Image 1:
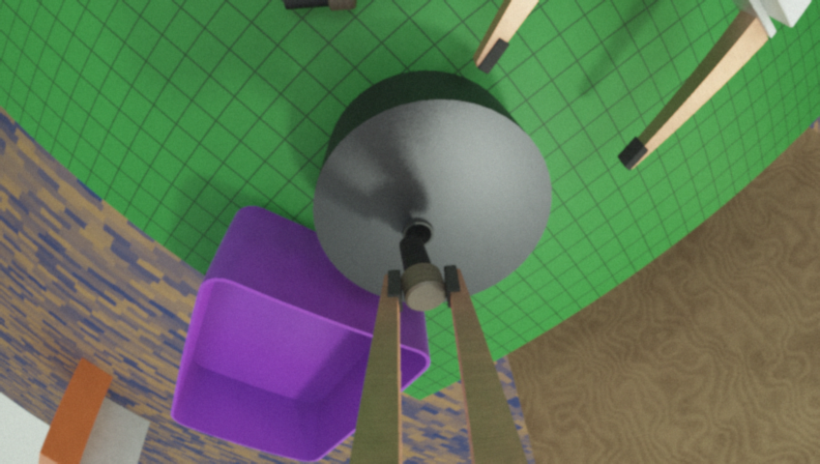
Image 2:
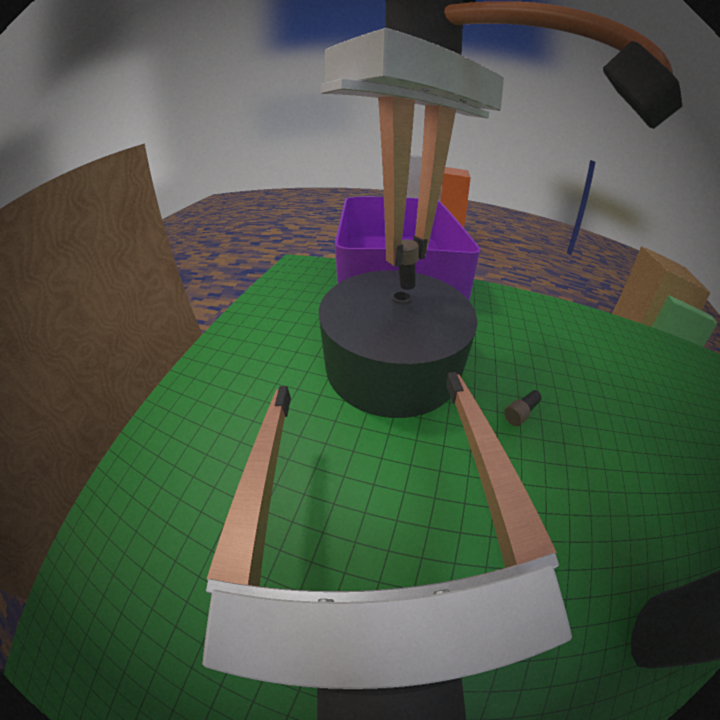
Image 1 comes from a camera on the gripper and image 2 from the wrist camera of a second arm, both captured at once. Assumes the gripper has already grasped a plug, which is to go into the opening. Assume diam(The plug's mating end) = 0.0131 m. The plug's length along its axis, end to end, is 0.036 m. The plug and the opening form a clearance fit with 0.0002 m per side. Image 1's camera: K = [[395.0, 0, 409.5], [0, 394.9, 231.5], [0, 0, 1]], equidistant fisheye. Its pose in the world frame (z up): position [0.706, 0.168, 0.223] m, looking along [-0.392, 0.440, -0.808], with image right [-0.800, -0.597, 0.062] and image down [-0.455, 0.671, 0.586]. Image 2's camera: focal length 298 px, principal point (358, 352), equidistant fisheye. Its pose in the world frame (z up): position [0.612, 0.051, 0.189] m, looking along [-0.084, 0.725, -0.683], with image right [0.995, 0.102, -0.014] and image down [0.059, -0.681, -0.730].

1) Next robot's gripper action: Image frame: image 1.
Tilt the plug's rear end 7° left and 3° closer to the camera, pivoting on its tip. Move the plug 4 mm right and 2 mm farther from the camera. Then slide it straight in.
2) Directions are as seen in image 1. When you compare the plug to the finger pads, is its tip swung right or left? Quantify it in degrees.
9° left
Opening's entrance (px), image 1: (418, 235)
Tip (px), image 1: (410, 244)
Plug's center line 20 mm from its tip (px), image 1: (419, 272)
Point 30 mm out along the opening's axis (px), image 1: (423, 274)
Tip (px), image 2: (407, 285)
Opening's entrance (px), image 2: (401, 296)
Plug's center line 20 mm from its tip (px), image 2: (406, 263)
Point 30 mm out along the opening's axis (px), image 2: (404, 262)
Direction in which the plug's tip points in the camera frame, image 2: [0.14, 0.70, 0.70]
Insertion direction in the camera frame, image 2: [0.01, 0.73, 0.68]
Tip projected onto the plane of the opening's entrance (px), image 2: (406, 295)
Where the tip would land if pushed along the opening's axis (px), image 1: (409, 233)
